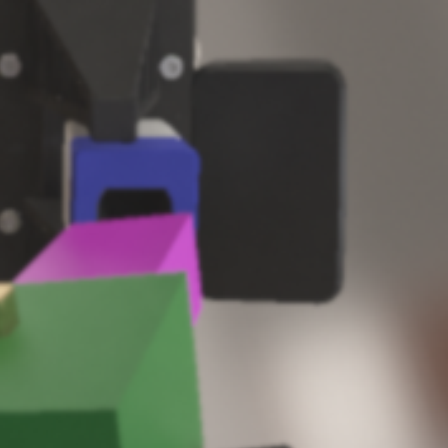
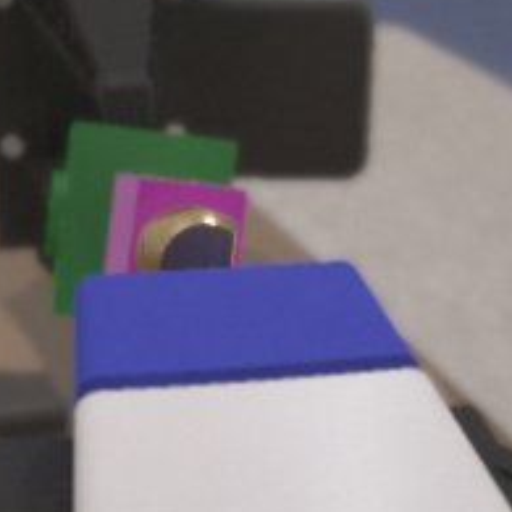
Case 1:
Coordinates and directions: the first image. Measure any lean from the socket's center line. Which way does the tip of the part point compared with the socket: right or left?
Right

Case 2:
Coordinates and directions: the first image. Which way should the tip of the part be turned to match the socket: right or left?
Left

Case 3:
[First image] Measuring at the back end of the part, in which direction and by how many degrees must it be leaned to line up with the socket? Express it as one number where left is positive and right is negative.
-17°

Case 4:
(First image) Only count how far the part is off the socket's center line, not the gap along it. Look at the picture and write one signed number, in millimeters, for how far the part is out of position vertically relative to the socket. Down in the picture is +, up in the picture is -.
-1 mm

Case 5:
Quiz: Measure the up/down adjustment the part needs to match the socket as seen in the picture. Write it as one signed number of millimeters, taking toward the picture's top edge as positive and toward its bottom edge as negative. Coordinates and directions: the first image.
-1 mm

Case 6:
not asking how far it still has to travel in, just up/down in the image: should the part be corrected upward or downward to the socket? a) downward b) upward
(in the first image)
a

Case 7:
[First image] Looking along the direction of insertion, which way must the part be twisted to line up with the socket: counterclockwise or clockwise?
clockwise

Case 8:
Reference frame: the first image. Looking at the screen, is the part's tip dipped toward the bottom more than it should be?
No

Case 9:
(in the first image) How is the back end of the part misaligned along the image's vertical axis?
Tilted down
